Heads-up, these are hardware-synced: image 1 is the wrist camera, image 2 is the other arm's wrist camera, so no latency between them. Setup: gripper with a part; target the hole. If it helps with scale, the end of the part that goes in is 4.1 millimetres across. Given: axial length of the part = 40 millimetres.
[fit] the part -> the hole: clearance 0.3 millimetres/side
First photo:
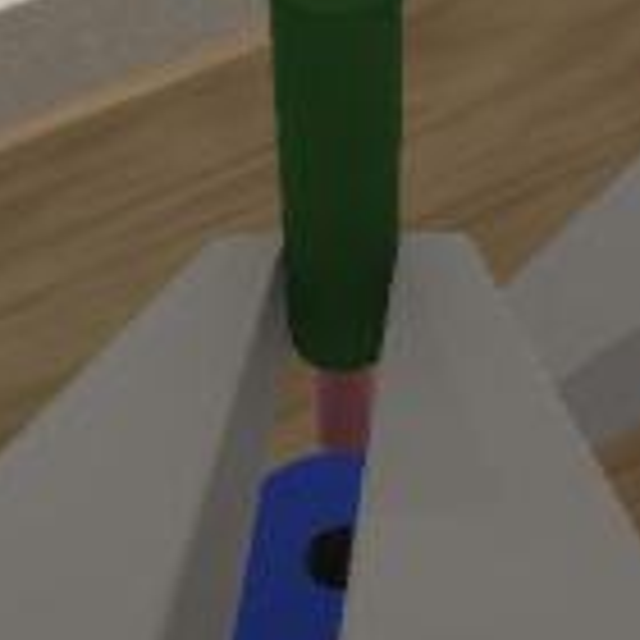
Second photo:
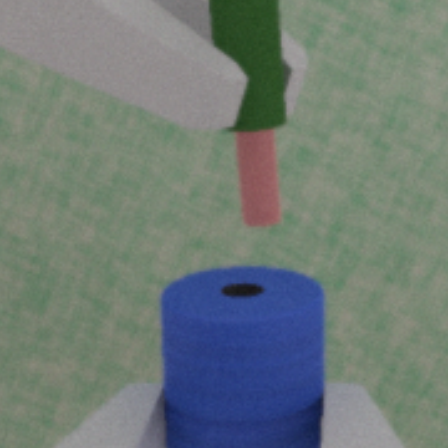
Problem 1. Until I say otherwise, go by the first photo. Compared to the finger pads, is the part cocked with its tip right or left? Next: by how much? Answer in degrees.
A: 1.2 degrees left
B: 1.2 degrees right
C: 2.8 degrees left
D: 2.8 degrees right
C
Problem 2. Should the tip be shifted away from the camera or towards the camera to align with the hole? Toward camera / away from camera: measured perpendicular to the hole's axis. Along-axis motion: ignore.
Towards
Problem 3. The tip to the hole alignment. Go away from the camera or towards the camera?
Towards
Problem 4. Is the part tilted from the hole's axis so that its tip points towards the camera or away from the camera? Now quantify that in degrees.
Away, 2.7 degrees
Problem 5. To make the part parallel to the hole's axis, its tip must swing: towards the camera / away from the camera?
Towards
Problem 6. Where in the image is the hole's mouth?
(340,557)
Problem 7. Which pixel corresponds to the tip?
(345,430)
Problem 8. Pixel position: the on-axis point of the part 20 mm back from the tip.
(341,221)
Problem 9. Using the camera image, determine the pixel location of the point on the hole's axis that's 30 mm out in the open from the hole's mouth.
(308,237)
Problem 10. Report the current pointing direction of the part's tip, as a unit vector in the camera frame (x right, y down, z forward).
[-0.03, 0.79, 0.61]
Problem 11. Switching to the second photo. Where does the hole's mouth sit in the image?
(242,290)
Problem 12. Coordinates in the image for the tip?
(262,221)
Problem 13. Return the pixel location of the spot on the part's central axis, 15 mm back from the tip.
(250,79)
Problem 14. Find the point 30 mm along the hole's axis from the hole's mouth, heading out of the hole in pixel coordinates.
(236,11)
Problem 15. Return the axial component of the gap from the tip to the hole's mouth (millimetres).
8.5 mm
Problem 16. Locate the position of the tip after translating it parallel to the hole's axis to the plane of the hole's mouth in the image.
(263,298)
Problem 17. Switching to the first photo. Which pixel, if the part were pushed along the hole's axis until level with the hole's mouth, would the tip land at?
(353,512)
